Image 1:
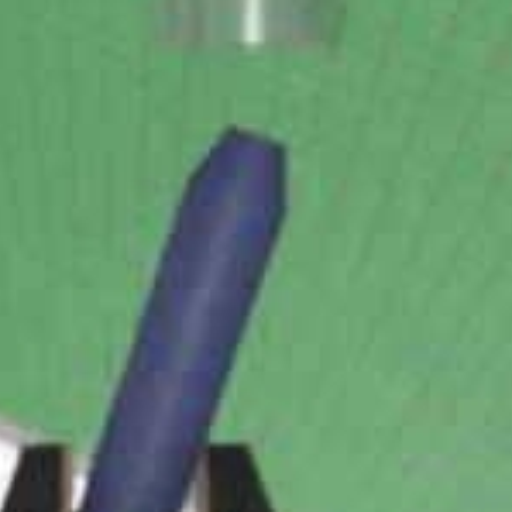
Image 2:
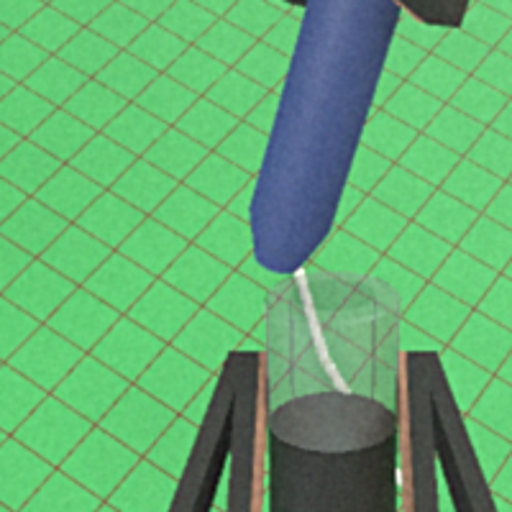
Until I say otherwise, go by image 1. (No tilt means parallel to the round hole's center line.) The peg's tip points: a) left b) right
b
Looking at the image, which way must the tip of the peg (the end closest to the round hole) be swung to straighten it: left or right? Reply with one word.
left
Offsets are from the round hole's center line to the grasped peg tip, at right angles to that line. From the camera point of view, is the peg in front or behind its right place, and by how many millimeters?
In front, 10.0 mm
